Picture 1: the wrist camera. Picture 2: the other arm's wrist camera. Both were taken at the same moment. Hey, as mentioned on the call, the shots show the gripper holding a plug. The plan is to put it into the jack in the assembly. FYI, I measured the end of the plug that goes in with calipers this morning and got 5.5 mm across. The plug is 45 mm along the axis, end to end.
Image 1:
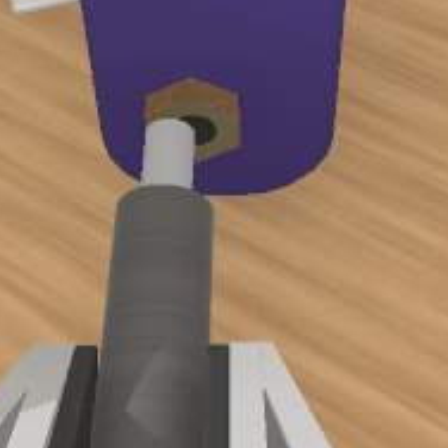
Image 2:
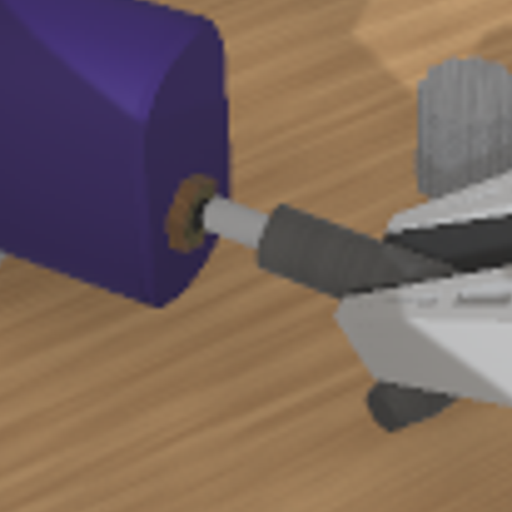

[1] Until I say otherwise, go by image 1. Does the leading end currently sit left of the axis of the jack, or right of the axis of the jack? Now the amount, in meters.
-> 0.0026 m left

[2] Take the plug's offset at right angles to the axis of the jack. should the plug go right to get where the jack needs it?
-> yes

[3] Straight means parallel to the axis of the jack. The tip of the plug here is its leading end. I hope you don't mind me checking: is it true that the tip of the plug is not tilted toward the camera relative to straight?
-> No

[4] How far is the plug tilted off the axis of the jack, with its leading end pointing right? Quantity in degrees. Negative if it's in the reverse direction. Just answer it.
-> 1

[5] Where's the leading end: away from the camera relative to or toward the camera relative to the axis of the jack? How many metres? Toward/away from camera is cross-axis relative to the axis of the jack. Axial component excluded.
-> 0.0039 m toward

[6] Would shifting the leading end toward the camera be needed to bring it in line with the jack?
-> No
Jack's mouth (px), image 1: (192, 130)
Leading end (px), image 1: (170, 127)
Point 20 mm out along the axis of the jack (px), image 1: (189, 282)
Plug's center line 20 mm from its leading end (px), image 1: (159, 290)
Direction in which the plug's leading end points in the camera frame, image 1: [0.03, -0.72, 0.70]
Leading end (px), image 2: (208, 211)
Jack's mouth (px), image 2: (199, 215)
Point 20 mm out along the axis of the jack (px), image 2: (316, 254)
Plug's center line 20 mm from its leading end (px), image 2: (325, 256)
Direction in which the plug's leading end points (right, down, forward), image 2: [-0.87, -0.29, 0.41]
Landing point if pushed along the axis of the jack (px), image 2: (191, 205)
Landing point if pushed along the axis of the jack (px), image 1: (171, 108)
